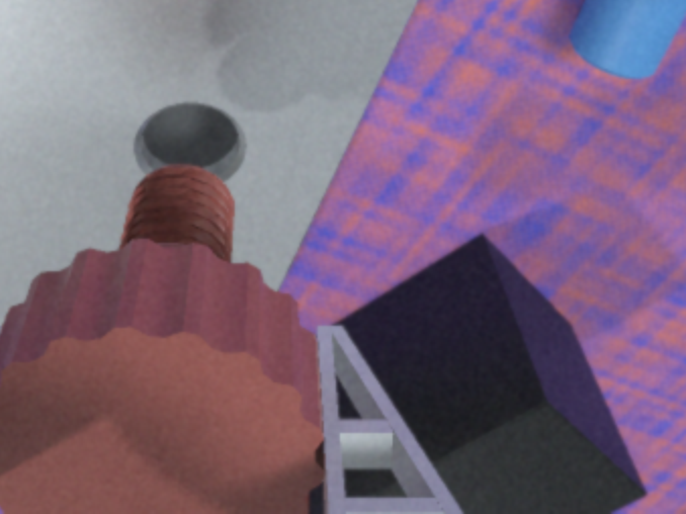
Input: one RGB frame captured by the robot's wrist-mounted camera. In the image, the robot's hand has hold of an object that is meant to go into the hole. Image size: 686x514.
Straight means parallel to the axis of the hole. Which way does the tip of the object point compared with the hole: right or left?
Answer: Right
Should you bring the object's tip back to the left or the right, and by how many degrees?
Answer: The left, 4°
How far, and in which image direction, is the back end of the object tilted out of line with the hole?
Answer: 4° to the left
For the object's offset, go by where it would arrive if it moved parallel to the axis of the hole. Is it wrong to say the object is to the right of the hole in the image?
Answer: Yes
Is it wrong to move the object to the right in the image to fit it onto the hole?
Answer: No
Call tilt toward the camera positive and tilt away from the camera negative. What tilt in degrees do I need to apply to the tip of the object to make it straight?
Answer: +4°
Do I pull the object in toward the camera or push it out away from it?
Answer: Push it out away from the camera, 7.2 mm.
